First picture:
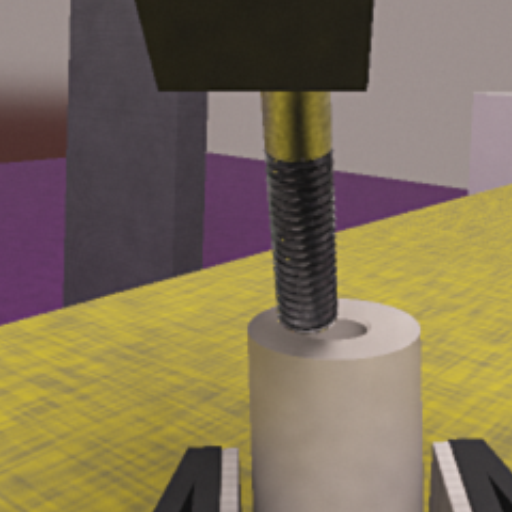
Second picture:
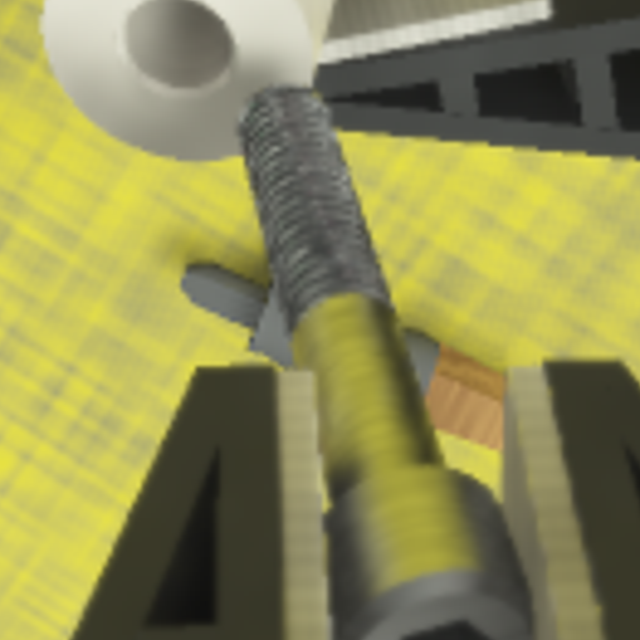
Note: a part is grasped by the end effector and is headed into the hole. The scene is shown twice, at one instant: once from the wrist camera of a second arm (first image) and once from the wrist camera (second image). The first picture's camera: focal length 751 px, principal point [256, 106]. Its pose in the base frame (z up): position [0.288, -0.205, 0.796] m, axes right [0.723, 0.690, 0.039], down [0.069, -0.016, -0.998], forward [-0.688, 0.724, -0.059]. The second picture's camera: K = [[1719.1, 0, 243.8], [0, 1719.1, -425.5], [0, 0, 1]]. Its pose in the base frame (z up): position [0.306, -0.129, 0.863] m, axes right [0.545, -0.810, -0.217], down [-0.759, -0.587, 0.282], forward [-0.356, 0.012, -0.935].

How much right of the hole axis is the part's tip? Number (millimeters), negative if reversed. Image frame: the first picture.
-2.5

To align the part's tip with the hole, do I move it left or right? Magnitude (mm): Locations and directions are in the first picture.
Right, 2.5 mm

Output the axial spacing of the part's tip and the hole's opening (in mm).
3.8 mm

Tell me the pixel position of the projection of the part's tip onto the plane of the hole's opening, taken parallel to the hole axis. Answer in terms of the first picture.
[308, 353]

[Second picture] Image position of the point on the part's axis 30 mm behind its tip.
[400, 528]

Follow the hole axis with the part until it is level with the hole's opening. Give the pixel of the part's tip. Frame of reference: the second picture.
[293, 83]

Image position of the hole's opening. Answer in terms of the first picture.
[332, 325]

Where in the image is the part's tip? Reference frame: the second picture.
[282, 120]

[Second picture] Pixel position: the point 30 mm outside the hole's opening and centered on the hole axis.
[28, 414]

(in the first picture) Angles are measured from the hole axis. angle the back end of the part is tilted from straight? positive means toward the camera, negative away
+21°

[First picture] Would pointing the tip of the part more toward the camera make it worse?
No

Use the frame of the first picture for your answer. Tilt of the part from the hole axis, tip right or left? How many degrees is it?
Right, 1°

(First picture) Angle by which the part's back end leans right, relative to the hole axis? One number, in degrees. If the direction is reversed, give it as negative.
-1

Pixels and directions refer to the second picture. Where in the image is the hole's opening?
[175, 46]

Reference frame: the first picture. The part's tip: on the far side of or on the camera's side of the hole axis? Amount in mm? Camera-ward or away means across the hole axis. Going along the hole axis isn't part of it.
Camera's side, 7.5 mm

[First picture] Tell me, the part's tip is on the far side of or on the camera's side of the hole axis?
Camera's side

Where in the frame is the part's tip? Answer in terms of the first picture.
[307, 314]

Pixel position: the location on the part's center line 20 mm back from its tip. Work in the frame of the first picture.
[297, 127]
